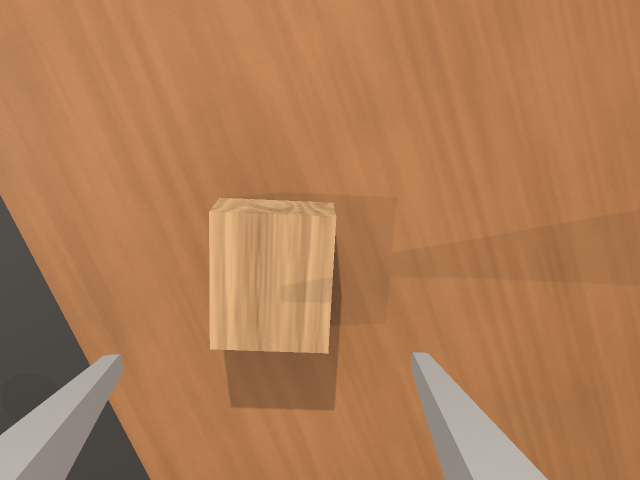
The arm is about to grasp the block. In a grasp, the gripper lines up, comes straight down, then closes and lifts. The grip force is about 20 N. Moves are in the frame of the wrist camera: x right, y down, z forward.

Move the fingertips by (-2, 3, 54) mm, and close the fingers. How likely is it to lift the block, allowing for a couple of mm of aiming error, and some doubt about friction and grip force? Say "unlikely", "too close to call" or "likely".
too close to call

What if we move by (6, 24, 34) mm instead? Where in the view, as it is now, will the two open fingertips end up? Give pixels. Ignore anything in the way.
(178, 415) and (411, 412)
